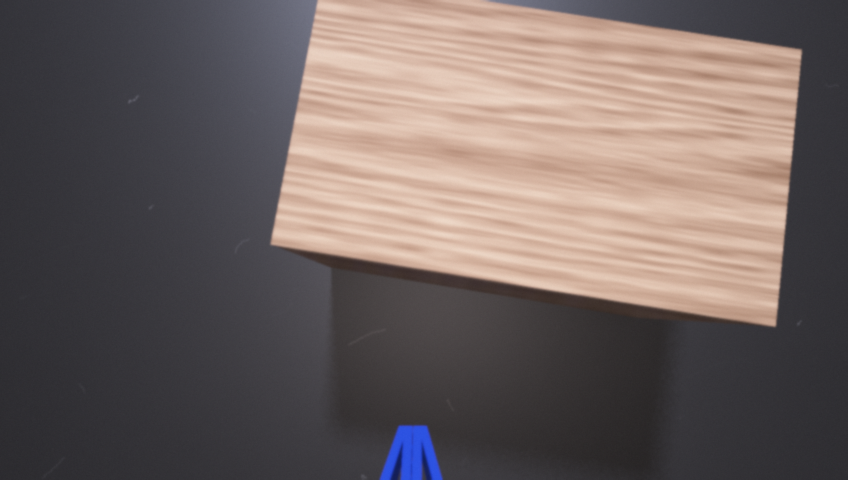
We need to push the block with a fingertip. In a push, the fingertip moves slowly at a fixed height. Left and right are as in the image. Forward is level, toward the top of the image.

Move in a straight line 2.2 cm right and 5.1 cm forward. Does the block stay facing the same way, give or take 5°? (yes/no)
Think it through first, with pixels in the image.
The push goes from [412, 435] to [500, 225].
In the image, it goes mostly up.
The center of mass is at [513, 183]. Projected to the push's height, it's at [522, 170].
The push's line passes through the center of mass.
Pushing up, through the center of mass, slides it with almost no turn.
Answer: yes

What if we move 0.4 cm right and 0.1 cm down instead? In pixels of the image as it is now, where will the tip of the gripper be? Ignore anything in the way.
[428, 434]

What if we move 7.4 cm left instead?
[105, 435]

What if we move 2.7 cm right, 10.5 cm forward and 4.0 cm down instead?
[498, 79]

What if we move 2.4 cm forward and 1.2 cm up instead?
[412, 335]

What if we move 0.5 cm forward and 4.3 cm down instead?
[415, 387]
